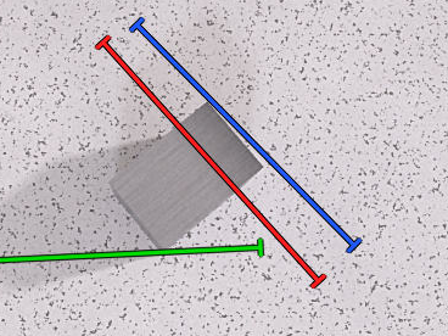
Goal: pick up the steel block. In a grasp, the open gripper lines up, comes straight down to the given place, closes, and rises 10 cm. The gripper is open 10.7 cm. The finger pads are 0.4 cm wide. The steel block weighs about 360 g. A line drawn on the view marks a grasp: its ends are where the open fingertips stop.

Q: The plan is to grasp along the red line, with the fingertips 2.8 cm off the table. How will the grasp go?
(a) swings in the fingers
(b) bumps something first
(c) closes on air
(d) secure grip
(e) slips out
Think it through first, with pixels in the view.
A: Open fingertips: (103, 42) and (318, 281)
Way in: clear.
The fingers overlap it by 1.5 cm from their tips.
Width at the pads: 2.6 cm
Once gripped, the pads press on it head-on.
Weight: about 360 g
Center of mass: (183, 182), 1.1 cm horizontally from the middle of where it's gripped
The pads can hold that.
Answer: d
